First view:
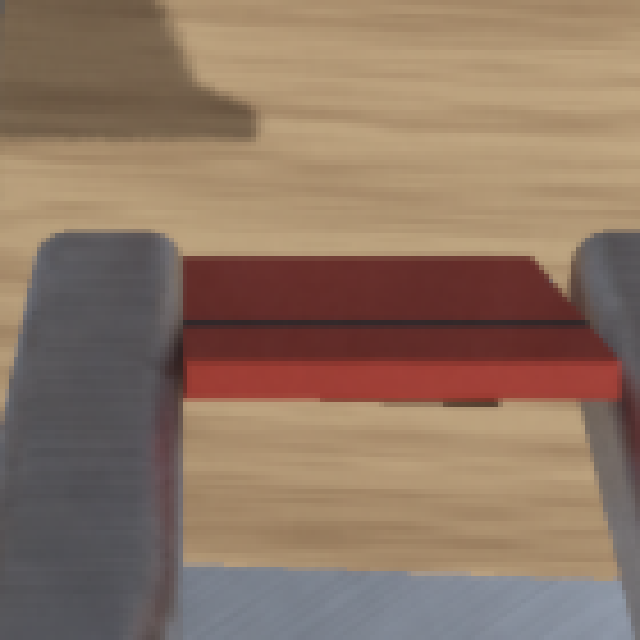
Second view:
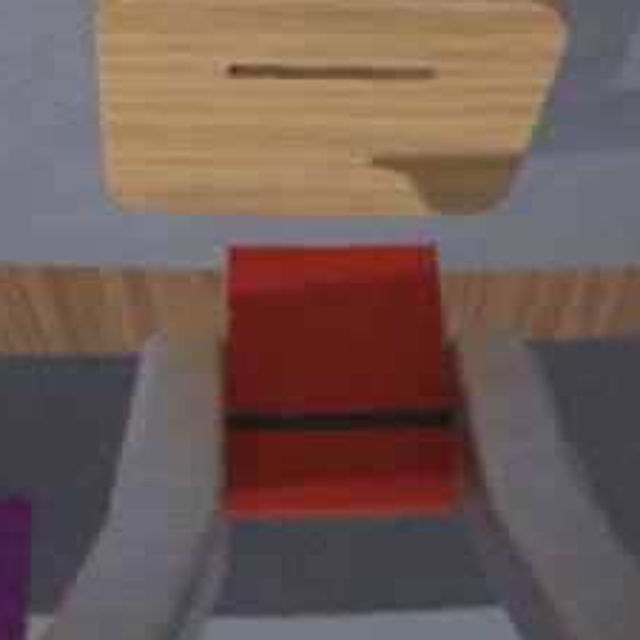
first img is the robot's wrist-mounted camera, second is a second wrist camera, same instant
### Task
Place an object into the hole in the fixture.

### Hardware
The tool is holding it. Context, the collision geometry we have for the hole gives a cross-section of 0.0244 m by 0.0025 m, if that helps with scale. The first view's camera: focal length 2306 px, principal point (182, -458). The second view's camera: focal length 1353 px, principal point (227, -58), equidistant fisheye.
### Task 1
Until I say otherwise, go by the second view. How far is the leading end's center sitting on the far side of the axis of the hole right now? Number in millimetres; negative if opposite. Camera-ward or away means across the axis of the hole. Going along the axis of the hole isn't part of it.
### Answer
11.2
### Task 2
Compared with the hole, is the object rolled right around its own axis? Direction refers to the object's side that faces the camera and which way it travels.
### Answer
no
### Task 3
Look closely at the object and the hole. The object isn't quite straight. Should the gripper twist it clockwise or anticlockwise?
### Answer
clockwise
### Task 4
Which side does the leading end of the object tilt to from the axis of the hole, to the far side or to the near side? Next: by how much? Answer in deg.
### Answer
0.0 degrees
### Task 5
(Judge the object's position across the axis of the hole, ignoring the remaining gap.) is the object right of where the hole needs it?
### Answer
no
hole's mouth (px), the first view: (338, 384)
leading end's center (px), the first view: (357, 272)
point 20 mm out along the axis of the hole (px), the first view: (358, 454)
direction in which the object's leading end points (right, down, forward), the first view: [0.00, 0.13, 0.99]
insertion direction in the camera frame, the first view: [0.00, 0.13, 0.99]
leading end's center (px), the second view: (332, 249)
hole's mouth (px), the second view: (334, 73)
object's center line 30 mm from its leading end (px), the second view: (342, 494)
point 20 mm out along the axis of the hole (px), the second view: (342, 222)
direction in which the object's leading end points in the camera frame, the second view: [0.00, -0.75, 0.66]
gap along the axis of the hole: 17.2 mm
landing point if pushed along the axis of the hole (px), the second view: (325, 127)
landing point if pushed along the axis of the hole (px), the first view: (340, 230)
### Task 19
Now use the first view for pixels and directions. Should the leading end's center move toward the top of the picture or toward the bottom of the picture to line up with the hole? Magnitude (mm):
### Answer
down, 11.3 mm
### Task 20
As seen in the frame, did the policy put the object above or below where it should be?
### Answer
Above
